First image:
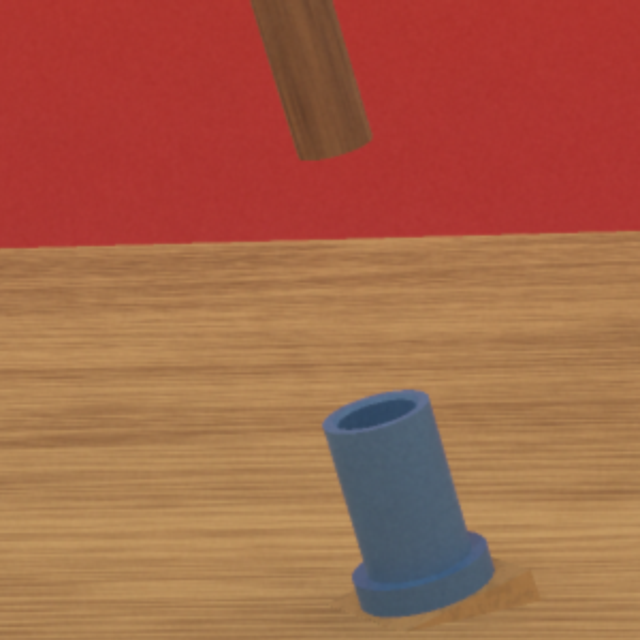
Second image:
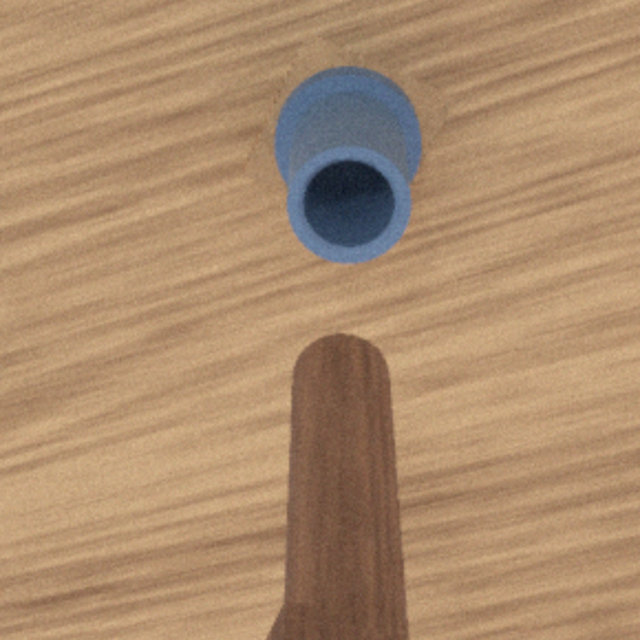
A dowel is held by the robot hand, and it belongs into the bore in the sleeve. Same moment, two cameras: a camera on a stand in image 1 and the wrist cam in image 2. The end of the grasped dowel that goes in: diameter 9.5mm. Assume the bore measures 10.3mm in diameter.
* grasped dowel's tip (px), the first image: (335, 147)
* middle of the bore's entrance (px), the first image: (375, 411)
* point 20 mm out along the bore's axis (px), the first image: (331, 262)
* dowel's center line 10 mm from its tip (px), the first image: (311, 69)
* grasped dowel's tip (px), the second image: (341, 378)
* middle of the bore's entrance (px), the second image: (349, 205)
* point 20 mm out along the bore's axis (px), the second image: (350, 273)
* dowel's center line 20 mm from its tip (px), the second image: (342, 473)
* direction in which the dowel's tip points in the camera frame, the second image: [-0.01, -0.45, 0.89]
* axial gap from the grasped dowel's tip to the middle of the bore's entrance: 32.8 mm
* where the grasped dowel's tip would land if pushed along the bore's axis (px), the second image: (340, 254)
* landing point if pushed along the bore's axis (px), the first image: (406, 393)
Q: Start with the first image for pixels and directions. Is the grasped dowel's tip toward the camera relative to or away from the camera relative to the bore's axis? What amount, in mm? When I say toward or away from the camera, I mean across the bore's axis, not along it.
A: 3.9 mm away
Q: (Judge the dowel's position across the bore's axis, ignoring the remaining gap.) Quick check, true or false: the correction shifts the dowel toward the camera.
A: True
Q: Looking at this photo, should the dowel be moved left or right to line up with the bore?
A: It should be moved left.
